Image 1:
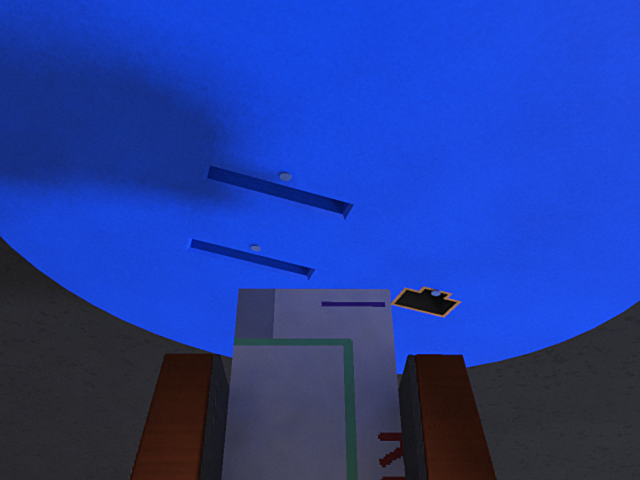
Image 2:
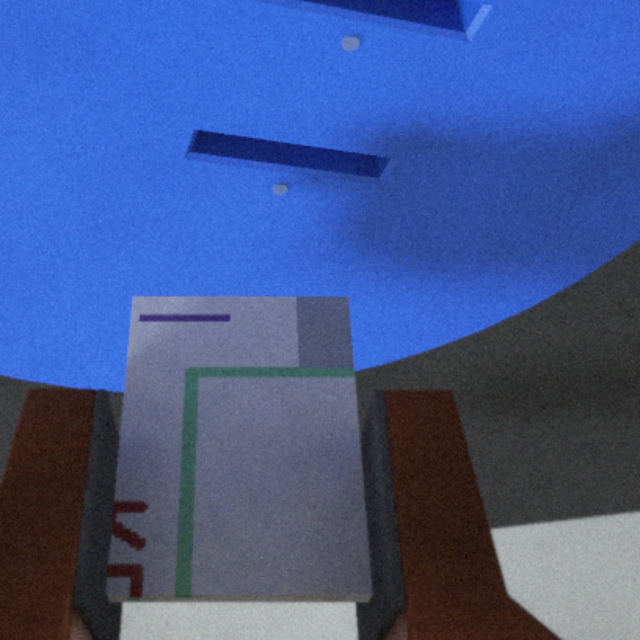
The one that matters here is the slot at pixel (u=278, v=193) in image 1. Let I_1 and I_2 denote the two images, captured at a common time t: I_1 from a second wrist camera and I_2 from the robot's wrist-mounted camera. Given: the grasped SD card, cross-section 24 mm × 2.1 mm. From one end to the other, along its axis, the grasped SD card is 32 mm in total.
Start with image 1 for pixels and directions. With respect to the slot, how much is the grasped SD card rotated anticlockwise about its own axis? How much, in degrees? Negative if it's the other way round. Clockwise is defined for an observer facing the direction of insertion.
17

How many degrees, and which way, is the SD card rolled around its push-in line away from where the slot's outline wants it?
17° counterclockwise.
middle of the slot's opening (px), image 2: [293, 159]

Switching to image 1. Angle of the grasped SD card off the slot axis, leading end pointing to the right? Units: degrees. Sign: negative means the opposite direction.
-6

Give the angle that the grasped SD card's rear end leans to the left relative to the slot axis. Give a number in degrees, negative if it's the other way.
-6
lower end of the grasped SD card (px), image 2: [240, 300]
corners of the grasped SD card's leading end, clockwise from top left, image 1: [238, 287], [389, 288], [388, 295], [239, 294]
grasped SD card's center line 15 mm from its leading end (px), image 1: [313, 378]

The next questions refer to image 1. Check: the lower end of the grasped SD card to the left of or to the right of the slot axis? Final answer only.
right
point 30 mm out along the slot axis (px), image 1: [251, 346]

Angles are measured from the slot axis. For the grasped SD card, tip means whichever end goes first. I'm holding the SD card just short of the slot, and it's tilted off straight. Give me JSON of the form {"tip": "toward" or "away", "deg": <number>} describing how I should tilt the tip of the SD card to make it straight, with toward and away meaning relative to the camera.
{"tip": "toward", "deg": 3}
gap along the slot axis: 20.0 mm
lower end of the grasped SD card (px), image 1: [314, 291]
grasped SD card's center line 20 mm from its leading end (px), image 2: [239, 472]
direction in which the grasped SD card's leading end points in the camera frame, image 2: [0.00, -0.80, 0.60]

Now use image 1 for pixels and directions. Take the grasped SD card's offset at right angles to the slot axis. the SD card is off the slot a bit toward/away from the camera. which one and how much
toward, 2.0 mm

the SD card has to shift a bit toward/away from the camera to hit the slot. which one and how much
away, 2.0 mm
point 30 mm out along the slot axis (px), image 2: [332, 365]
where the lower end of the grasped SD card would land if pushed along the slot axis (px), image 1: [326, 193]
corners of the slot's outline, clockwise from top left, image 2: [198, 133], [392, 161], [380, 182], [190, 156]
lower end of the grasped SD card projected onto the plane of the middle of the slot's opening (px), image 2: [225, 169]
